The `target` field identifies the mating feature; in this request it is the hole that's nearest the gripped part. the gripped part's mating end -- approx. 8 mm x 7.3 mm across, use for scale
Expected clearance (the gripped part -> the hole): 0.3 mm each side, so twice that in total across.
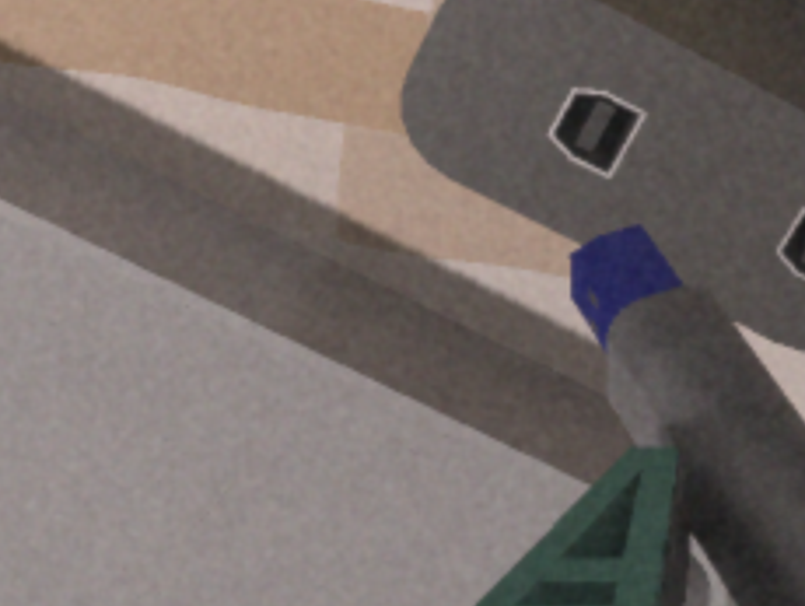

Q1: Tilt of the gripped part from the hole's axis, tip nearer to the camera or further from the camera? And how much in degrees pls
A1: Nearer, 8.1°
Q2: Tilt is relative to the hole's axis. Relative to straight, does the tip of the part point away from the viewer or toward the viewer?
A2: toward
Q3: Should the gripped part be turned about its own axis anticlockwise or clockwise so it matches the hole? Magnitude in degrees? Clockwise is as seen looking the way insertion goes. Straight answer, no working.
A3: Clockwise, 29.7°
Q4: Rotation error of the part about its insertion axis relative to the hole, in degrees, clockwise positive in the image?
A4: -29.7
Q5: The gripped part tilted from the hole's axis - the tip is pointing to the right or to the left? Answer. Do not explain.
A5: Left
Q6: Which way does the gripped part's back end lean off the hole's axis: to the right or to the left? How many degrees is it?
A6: Right, 33.4°
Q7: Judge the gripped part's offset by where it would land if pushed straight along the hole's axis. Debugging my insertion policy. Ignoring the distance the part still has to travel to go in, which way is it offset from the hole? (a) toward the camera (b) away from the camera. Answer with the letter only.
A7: a
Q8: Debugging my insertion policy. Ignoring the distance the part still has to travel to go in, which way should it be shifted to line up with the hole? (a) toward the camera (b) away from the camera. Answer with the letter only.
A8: b
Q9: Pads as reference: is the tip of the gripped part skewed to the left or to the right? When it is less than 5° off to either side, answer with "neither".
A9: Left
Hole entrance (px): x=594, y=128
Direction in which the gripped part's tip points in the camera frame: [-0.49, -0.59, 0.65]
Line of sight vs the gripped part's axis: 47.1°
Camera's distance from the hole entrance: 19.5 cm
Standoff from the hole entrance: 38.6 mm
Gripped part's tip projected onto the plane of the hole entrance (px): x=640, y=122
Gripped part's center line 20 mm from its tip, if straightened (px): x=578, y=365
